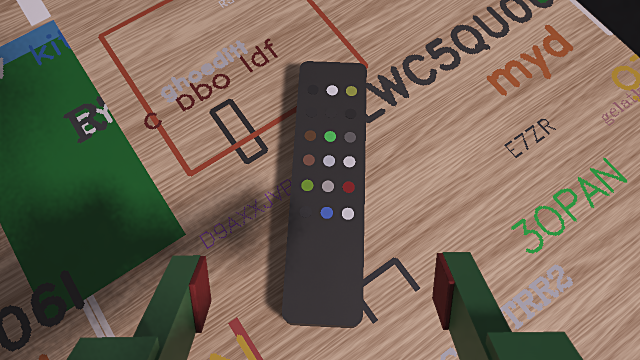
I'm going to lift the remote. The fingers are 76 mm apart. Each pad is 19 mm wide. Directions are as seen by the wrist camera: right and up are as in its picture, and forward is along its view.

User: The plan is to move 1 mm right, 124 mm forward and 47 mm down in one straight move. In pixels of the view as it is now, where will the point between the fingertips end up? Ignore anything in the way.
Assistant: (322, 313)

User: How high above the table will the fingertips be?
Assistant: -16 mm

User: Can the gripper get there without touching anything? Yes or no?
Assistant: No
